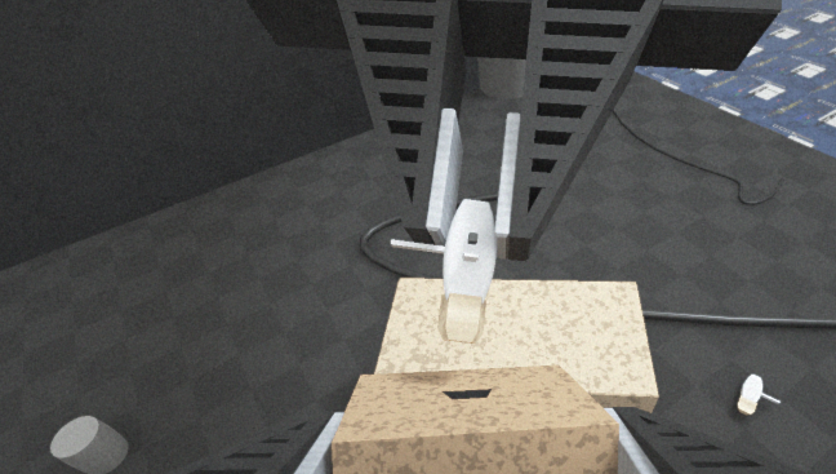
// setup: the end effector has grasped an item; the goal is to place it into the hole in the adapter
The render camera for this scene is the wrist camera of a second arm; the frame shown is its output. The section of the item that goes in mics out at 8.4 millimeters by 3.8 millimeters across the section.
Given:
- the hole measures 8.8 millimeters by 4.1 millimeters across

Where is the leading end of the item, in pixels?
(459, 341)

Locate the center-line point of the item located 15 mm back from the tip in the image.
(469, 259)

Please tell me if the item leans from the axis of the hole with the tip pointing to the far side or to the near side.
near side

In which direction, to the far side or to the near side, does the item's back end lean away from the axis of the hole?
far side

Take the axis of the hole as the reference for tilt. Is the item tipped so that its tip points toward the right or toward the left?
Its tip points toward the left.

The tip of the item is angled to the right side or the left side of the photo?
It is angled to the left side.

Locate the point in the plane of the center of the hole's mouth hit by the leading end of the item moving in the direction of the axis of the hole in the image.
(460, 386)

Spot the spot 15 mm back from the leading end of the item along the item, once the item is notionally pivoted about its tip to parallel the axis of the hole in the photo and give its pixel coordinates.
(457, 256)

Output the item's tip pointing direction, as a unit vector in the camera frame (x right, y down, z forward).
[-0.11, 0.97, -0.21]

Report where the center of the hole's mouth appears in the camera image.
(468, 394)

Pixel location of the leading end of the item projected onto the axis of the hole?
(467, 347)

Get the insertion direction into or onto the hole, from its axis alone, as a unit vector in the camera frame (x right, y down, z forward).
[0.02, 1.00, 0.09]

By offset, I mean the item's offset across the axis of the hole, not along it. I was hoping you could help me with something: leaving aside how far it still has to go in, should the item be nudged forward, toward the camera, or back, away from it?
forward

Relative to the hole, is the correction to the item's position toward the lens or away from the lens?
Toward the lens

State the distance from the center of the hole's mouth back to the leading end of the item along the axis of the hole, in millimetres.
8.1
